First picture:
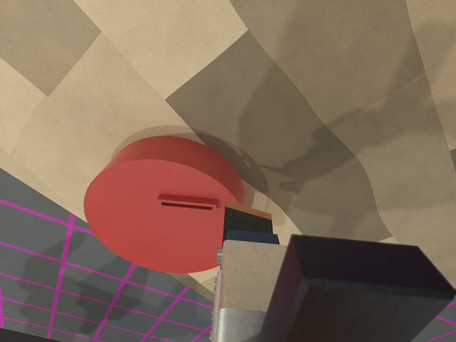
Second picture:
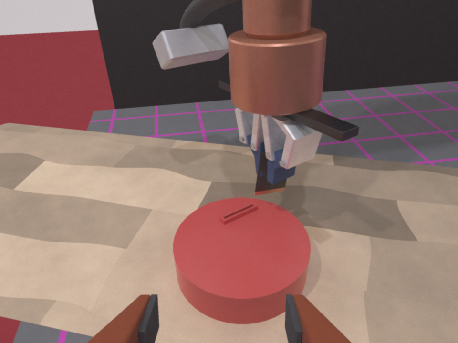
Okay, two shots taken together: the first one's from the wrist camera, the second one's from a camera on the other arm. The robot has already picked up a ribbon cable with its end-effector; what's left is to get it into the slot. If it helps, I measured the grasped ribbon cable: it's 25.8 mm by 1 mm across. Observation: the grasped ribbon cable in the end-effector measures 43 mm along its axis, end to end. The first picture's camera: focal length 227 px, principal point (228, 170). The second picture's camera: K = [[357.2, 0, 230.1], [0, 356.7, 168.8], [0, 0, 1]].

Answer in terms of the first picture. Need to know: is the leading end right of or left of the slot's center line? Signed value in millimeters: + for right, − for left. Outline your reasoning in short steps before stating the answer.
Leading end at (248, 207), slot at (187, 206)
Gap along the axis ≈ 0.8 mm
Pushed straight in, it lands at (248, 206)
Its miss has a component of 61.2 px right
Scale that way ≈ 1.89 px/mm
Offset = 61.2 / 1.89 = 32.4 mm
So: +32.4

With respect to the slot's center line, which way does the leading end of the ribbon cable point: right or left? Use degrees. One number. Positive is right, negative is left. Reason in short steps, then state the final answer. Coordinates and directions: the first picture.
Leading end at (248, 207)
10 mm back along its center line: (249, 223)
If it were straight, that would be at (249, 222)
The difference has a component of 0.2 px right
At about 2.05 px/mm, that's 0.2 / 2.05 = 0.1 mm
Its tail end leans asin(0.1 / 10) = 1° that way, so its leading end points left
So: -1

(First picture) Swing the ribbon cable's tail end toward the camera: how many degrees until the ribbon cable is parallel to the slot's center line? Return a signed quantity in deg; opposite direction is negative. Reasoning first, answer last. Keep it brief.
Leading end at (248, 207)
10 mm back along its center line: (249, 223)
If it were straight, that would be at (249, 222)
The difference has a component of 1.9 px away from the camera
At about 1.45 px/mm, that's 1.9 / 1.45 = 1.3 mm
Its tail end leans asin(1.3 / 10) = 7° that way, so its leading end points toward the camera
So: +7

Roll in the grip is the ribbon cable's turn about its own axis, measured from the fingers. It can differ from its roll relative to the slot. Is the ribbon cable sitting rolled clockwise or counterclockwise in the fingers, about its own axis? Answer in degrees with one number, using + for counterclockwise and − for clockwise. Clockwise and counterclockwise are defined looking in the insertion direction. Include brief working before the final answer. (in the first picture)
Across its leading end, its midline runs from (225, 201) to (270, 214)
Square in the fingers, that would run from (224, 205) to (273, 210)
So it's rolled about 17° clockwise
So: -17

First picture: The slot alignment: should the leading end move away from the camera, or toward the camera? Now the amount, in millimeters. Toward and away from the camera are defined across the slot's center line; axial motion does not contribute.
Away, 4.9 mm

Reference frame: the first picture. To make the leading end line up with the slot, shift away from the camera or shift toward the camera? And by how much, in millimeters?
Away, 4.9 mm

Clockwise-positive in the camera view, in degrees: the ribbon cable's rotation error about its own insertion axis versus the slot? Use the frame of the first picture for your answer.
17°
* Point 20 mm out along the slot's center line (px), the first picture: (178, 236)
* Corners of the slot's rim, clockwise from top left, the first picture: (161, 202), (212, 207), (212, 210), (161, 205)
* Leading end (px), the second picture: (269, 192)
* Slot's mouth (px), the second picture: (239, 211)
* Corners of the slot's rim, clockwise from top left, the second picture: (223, 216), (252, 203), (254, 205), (224, 218)
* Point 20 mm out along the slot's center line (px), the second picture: (239, 190)
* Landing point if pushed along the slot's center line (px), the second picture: (269, 193)
